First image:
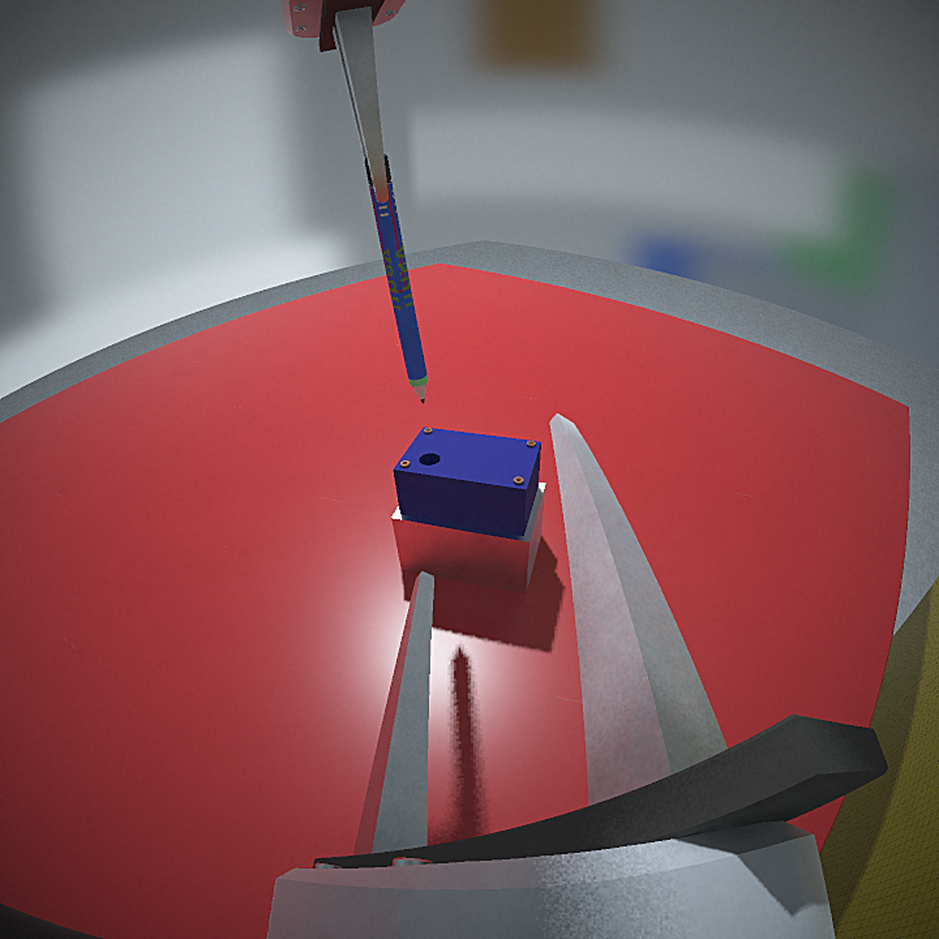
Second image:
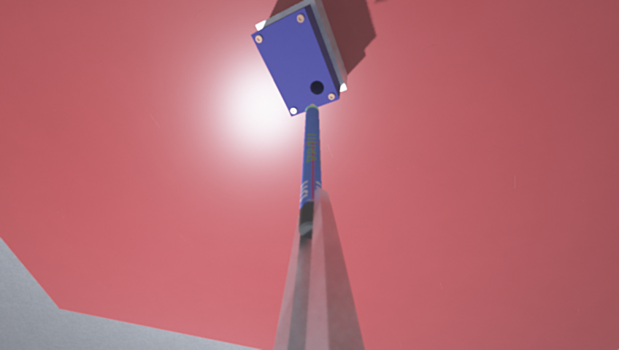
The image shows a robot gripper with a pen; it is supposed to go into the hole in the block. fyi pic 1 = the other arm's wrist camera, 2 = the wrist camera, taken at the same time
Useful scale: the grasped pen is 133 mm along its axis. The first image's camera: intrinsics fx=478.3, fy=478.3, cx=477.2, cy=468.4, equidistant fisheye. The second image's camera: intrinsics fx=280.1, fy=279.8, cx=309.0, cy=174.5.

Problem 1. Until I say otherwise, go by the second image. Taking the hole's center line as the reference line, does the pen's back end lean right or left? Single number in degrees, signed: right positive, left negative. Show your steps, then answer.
Leading end at (312, 104)
50 mm back along its center line: (312, 134)
If it were straight, that would be at (302, 133)
The difference has a component of 9.3 px right
At about 1.55 px/mm, that's 9.3 / 1.55 = 6.0 mm
Its back end leans asin(6.0 / 50) = 7° that way, so its leading end points left
=> 7

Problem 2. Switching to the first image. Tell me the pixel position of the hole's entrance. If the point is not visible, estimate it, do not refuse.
(429, 459)

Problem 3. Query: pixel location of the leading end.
(423, 403)

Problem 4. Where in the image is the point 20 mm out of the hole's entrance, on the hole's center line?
(426, 430)

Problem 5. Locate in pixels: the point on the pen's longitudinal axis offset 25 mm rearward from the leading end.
(415, 363)

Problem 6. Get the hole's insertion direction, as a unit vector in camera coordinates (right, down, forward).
[0.02, 0.81, 0.58]

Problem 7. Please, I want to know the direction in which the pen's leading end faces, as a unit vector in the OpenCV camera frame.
[0.11, 0.76, 0.64]

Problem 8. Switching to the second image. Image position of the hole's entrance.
(317, 87)

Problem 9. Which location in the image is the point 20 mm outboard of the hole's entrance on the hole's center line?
(314, 95)

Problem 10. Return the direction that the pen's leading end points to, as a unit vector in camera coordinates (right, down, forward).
[0.01, -0.60, 0.80]

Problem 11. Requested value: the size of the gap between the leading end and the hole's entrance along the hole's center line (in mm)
37.5

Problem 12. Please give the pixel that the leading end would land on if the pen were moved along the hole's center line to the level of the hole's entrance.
(317, 88)

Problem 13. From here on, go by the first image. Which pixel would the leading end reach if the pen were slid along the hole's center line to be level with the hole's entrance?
(428, 459)

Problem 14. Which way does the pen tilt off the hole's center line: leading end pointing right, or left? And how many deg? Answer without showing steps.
6° right

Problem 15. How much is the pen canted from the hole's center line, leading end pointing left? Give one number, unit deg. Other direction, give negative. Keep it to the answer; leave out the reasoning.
-6
